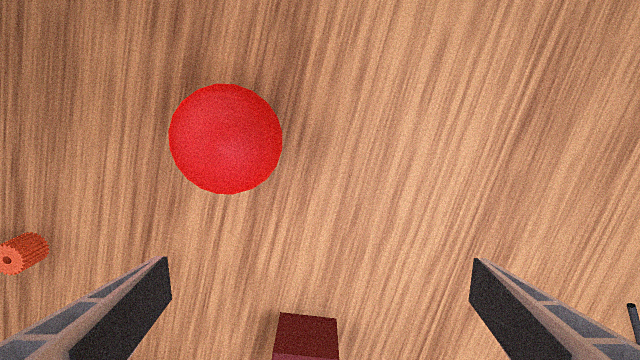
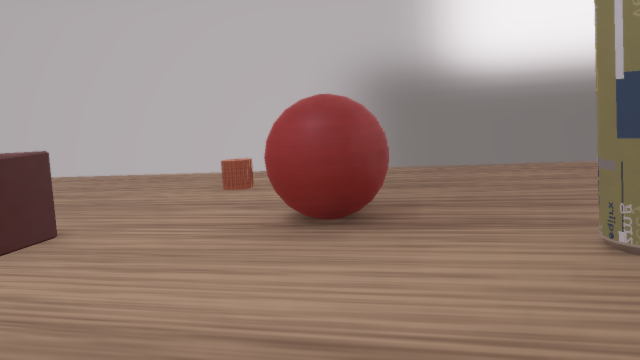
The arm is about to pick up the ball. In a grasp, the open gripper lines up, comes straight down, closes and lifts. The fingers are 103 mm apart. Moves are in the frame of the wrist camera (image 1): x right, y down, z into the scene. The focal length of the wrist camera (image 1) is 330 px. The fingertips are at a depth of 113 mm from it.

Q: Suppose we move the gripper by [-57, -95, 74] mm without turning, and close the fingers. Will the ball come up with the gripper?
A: No

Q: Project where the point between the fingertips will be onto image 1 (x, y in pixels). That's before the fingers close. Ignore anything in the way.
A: [219, 73]
